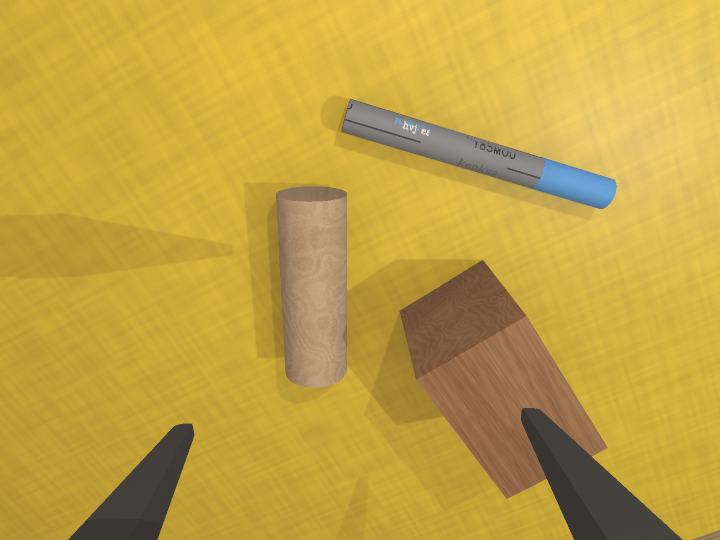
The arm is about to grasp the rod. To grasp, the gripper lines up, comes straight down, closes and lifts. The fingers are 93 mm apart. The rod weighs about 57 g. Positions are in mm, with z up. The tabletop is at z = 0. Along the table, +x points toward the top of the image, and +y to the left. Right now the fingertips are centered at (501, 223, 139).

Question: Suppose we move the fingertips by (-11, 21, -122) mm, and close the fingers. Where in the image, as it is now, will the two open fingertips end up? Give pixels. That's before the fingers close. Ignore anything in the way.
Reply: (224, 289) and (400, 282)

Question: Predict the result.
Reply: It's held firmly, and lifts cleanly.

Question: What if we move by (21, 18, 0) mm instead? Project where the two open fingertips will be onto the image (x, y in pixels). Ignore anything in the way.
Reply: (115, 366) and (465, 350)

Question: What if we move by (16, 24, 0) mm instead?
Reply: (95, 382) and (442, 367)

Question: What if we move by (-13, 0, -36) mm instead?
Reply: (227, 391) and (483, 380)
